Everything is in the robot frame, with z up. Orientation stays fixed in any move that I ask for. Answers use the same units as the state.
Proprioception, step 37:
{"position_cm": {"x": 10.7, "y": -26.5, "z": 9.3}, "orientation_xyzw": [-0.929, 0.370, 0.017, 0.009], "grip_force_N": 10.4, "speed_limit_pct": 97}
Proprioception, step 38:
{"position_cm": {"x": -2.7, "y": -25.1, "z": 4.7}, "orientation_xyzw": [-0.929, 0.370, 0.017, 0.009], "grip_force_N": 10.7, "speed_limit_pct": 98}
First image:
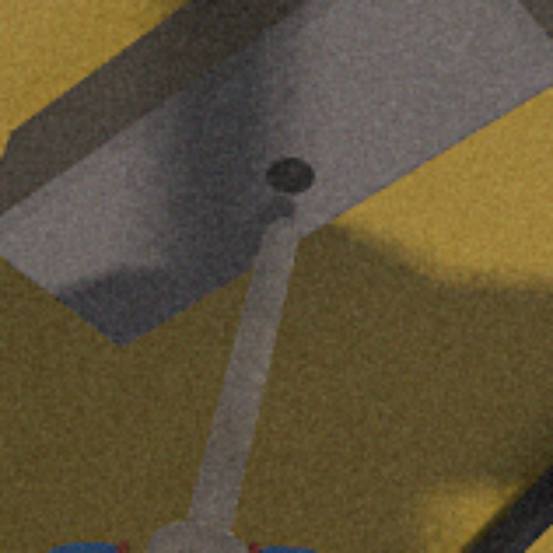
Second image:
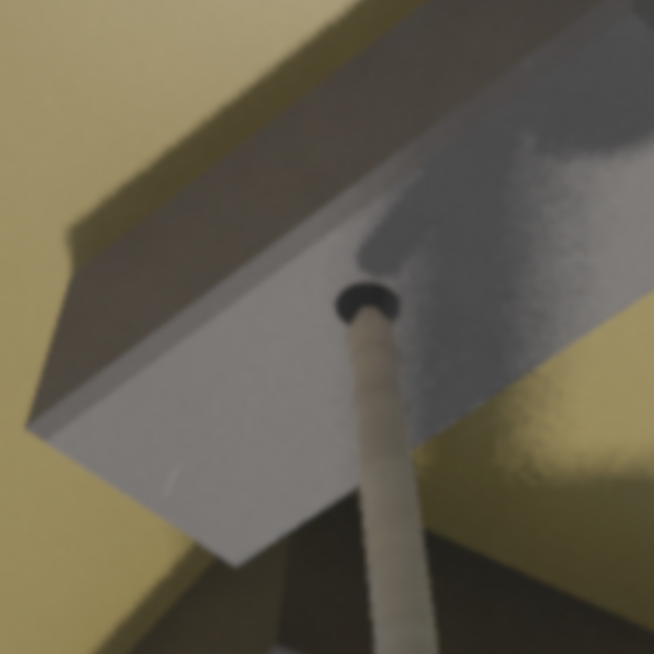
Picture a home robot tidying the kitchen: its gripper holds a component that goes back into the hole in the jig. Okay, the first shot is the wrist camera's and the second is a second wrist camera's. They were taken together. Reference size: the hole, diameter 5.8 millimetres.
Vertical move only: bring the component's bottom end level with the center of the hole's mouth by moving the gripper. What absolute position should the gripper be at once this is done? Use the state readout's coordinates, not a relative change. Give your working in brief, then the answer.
Now at {"x": -2.7, "y": -25.1, "z": 4.7}
Move by {"x": 0.0, "y": 0.0, "z": -0.5}
x: -2.7 + 0.0 = -2.7
y: -25.1 + 0.0 = -25.1
z: 4.7 - 0.5 = 4.2
=> {"x": -2.7, "y": -25.1, "z": 4.2}
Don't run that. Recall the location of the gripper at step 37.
{"x": 10.7, "y": -26.5, "z": 9.3}
